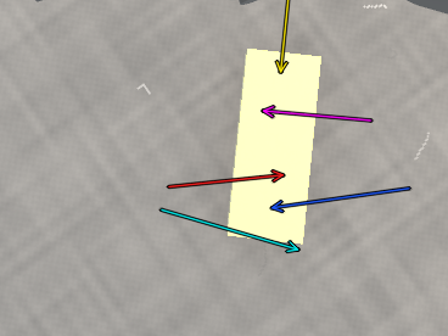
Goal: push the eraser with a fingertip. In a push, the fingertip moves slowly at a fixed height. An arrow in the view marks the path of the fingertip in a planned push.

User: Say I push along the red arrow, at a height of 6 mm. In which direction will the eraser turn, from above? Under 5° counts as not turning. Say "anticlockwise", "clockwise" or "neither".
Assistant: anticlockwise
